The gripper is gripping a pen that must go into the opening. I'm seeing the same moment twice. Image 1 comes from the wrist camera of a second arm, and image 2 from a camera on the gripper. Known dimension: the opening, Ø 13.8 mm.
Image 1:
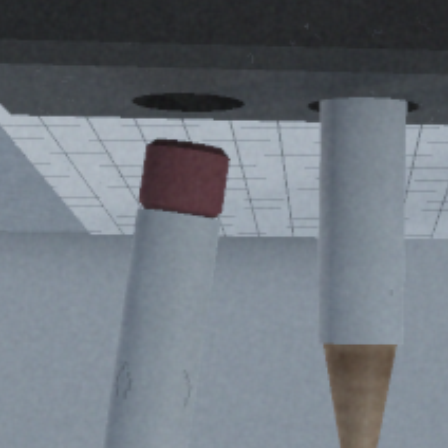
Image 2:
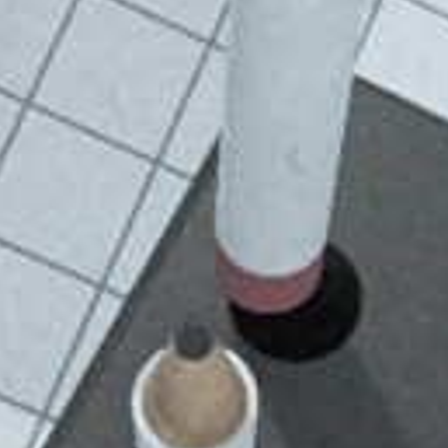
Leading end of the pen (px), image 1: (189, 144)
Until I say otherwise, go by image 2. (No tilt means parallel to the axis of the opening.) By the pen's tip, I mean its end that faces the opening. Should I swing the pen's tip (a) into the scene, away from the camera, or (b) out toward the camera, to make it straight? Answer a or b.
a
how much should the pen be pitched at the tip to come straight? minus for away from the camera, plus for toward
-7.6°
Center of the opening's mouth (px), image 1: (188, 102)
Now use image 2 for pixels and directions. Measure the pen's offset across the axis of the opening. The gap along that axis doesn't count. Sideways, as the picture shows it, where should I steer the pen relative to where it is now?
Further right
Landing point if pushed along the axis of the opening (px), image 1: (189, 107)
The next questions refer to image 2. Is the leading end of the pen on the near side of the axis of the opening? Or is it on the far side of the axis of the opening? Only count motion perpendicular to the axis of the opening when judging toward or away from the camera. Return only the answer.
Far side
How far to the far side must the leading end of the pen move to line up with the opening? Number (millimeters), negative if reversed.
-1.1
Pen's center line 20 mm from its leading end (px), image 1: (166, 303)
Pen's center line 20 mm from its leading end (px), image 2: (278, 166)
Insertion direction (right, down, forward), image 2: [-0.05, 0.28, 0.96]
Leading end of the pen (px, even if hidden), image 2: (266, 268)
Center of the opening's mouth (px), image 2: (295, 297)
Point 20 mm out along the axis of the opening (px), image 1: (185, 266)
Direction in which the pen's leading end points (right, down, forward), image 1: [0.14, -0.99, 0.00]
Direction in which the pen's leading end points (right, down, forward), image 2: [-0.07, 0.40, 0.91]
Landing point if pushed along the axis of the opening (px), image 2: (265, 283)
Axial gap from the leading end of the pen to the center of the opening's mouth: 4.7 mm
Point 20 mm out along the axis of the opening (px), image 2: (304, 227)
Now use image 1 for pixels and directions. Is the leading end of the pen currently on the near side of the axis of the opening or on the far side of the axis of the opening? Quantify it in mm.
3.4 mm to the far side
